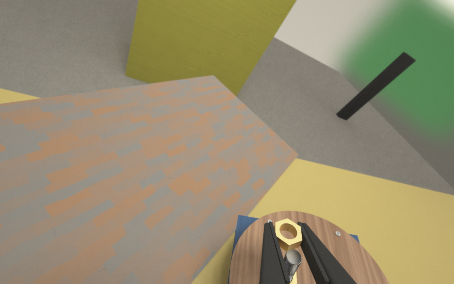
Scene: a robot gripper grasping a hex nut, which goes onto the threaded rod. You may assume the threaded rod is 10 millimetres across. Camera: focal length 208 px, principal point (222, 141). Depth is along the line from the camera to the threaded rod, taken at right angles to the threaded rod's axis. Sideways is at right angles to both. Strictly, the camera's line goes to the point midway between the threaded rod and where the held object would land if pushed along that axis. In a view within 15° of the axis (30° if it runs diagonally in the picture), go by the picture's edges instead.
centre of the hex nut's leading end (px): (285, 238)
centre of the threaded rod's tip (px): (293, 256)
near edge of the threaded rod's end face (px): (291, 263)
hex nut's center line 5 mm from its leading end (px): (287, 234)
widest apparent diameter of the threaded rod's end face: 18 px
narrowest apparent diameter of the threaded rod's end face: 14 px
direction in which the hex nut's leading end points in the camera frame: [0.00, 0.81, 0.59]
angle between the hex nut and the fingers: 75°
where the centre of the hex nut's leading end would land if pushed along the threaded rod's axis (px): (285, 239)
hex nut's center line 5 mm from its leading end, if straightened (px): (287, 234)

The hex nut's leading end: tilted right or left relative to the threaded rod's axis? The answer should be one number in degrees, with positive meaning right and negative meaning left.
1

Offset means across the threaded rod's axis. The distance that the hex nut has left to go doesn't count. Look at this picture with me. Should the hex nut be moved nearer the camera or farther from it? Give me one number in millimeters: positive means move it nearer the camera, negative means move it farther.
+8 mm

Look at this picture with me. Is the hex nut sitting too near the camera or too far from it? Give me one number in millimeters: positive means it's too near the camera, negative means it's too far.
-8 mm

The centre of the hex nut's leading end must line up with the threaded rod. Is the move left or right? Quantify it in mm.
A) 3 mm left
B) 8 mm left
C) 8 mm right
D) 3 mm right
C

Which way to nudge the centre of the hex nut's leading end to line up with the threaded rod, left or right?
right

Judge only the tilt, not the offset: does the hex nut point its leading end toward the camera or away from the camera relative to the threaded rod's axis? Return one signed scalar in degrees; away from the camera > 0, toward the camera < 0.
-2
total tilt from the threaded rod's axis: 2°
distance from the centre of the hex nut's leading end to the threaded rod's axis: 11 mm
